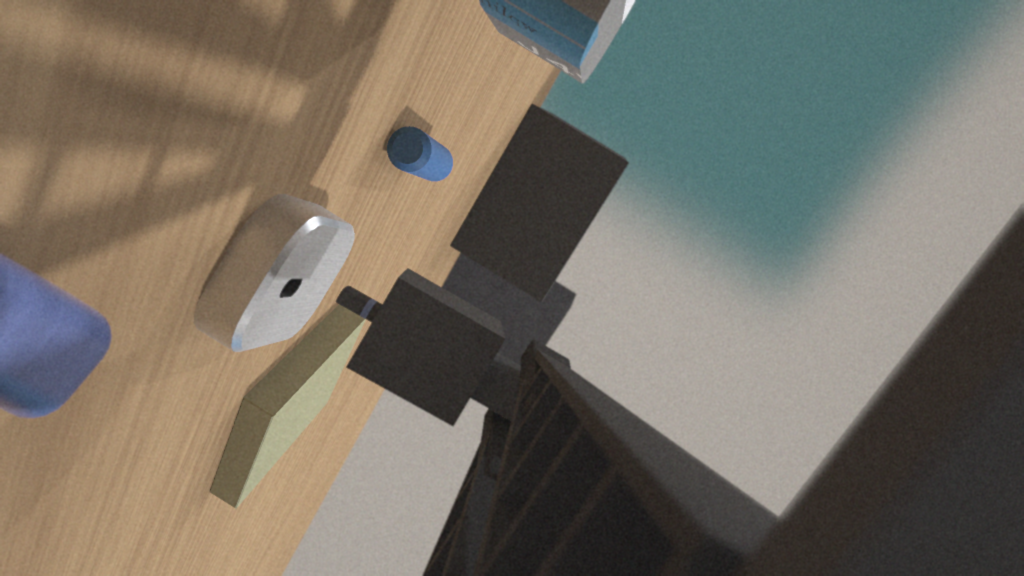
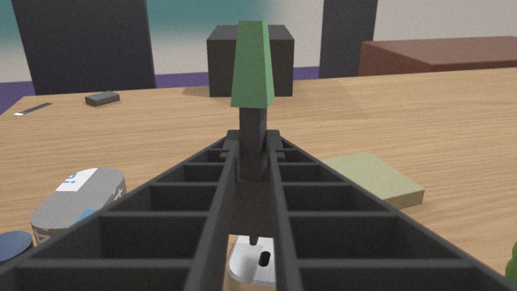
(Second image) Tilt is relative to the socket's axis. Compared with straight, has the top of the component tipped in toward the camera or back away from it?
It has tipped 7 degrees back away from the camera.
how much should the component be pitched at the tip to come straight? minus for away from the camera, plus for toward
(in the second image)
-7°
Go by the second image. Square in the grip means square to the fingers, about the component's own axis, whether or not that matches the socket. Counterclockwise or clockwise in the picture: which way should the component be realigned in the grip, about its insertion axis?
counterclockwise
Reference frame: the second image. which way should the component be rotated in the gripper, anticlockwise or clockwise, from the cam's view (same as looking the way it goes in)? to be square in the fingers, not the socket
anticlockwise
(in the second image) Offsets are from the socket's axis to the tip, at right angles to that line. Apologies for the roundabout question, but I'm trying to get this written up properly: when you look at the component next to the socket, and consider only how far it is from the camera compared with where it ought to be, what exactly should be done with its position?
Move it closer to the camera
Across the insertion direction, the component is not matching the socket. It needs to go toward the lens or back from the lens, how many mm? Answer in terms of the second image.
Toward the lens, 1 mm.
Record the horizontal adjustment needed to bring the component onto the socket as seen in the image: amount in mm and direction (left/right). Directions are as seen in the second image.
5 mm right
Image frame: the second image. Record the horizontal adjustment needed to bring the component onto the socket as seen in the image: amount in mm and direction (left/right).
5 mm right
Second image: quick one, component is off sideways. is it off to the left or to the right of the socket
to the left
